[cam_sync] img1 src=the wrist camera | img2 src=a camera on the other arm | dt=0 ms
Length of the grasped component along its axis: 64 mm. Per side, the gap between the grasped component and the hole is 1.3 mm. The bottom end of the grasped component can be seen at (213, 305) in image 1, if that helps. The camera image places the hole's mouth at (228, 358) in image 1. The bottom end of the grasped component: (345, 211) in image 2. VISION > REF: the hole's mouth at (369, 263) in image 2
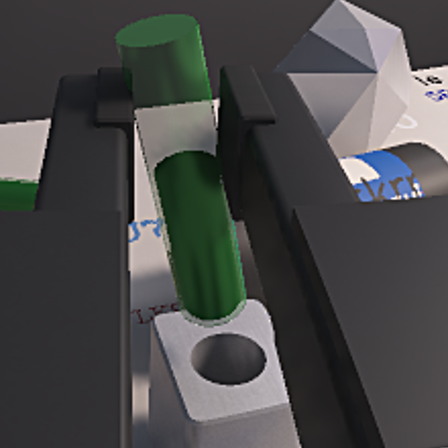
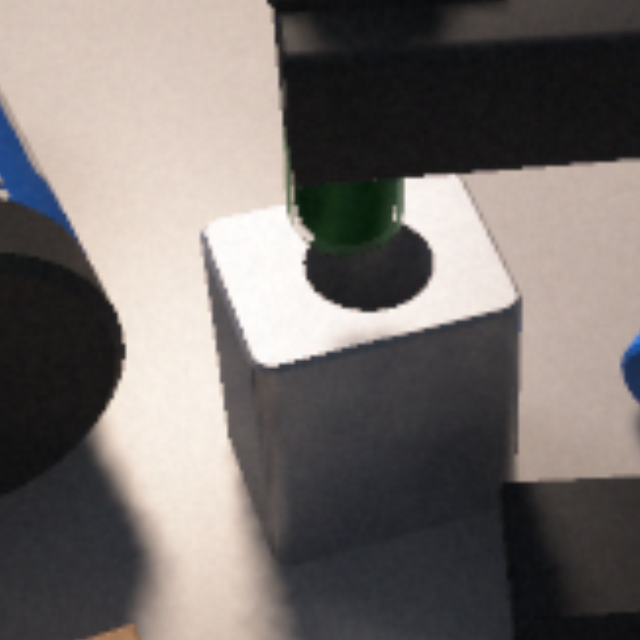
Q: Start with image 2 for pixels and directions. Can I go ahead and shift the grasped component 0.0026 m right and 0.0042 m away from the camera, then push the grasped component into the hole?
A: Not yet. Swing the grasped component's top 12° away from the camera, pivoting on its leading end. Then make that move, and guide it straight in.
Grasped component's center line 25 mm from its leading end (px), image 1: (195, 213)
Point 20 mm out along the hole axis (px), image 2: (363, 150)
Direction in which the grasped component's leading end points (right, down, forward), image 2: [-0.17, 0.44, 0.88]
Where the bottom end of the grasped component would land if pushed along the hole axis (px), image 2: (350, 287)
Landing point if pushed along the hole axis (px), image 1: (209, 350)
